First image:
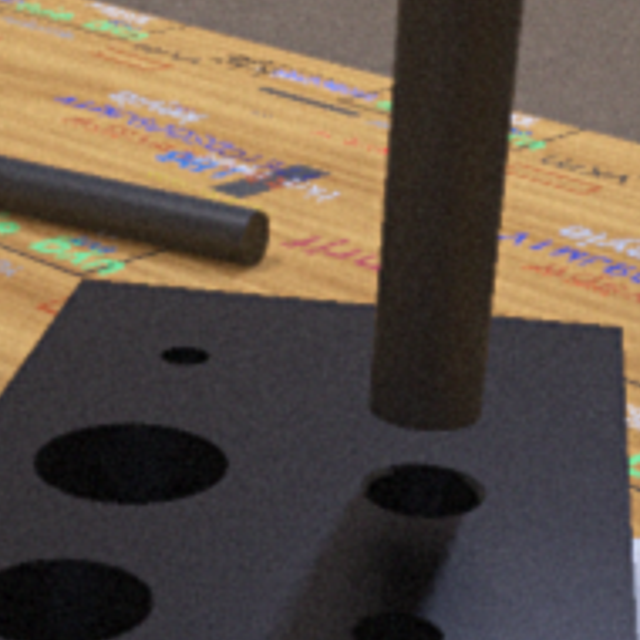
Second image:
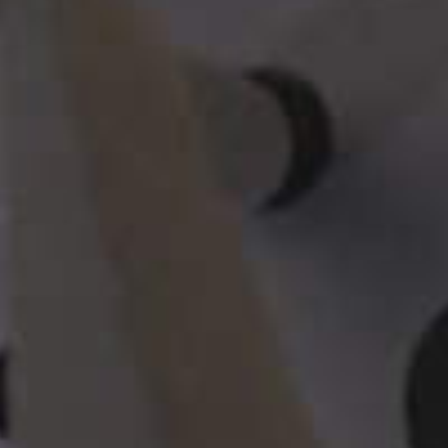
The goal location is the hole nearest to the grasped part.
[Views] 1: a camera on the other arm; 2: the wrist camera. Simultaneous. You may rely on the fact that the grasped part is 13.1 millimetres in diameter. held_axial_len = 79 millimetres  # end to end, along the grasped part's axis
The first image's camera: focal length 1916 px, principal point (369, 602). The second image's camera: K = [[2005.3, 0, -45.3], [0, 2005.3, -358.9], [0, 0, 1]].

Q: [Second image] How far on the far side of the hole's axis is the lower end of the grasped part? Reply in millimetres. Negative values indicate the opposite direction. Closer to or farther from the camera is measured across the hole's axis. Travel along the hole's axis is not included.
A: 0.2
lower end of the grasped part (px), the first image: (425, 409)
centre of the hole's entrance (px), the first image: (423, 490)
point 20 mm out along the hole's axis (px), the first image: (436, 327)
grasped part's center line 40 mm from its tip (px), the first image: (455, 56)
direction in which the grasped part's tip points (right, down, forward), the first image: [-0.07, 0.88, 0.47]
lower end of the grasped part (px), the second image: (221, 145)
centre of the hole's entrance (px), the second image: (259, 136)
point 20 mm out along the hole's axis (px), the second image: (197, 108)
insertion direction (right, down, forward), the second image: [0.40, 0.33, 0.85]
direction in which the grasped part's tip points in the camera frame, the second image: [0.42, 0.33, 0.85]
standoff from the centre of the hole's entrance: 9.2 mm
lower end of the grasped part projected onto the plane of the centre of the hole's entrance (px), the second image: (249, 156)
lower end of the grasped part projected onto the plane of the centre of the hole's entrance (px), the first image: (419, 482)
